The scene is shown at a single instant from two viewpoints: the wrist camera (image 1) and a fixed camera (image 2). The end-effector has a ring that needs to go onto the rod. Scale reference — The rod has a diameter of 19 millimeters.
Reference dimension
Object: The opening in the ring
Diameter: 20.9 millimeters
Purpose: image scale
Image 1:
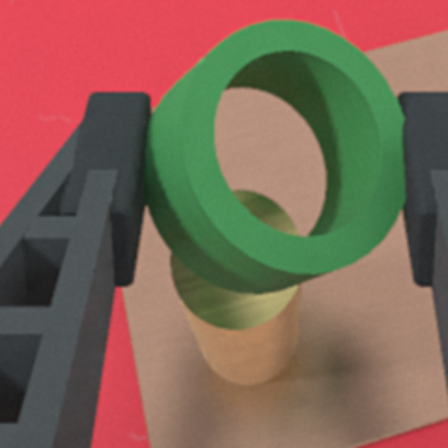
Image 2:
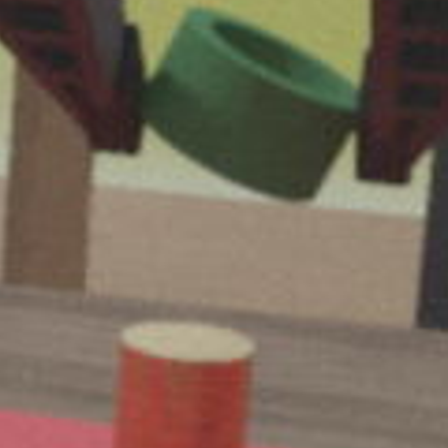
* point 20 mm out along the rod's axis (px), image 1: (230, 223)
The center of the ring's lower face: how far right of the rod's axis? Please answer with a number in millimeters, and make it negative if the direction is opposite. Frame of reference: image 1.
3
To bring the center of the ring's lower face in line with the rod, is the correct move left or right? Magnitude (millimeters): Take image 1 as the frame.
left, 3 mm
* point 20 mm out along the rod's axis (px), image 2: (198, 206)
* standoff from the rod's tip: 27 mm
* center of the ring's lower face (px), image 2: (225, 151)
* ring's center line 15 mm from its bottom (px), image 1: (298, 140)
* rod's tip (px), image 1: (236, 257)
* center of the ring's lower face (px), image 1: (249, 171)
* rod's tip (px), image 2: (187, 341)
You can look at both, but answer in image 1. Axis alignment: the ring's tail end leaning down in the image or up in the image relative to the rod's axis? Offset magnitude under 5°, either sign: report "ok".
ok
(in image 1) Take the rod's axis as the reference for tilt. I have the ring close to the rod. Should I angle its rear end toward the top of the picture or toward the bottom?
Top
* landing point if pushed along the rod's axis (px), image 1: (255, 224)
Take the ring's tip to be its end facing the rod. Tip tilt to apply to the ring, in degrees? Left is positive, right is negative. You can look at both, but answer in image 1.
-23°
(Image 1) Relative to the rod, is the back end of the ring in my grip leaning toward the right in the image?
Yes
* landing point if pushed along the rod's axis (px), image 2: (209, 335)
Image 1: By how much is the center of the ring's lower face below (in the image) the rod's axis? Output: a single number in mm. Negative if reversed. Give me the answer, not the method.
-5
